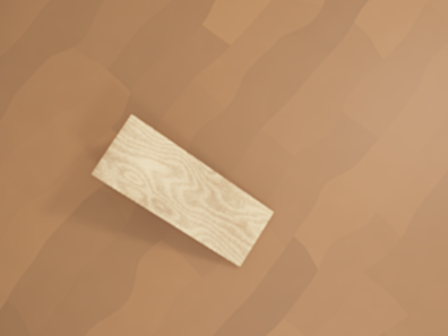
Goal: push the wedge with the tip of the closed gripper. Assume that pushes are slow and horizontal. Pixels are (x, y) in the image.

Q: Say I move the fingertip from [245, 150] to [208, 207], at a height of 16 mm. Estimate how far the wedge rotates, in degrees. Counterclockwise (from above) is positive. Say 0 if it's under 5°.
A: -23
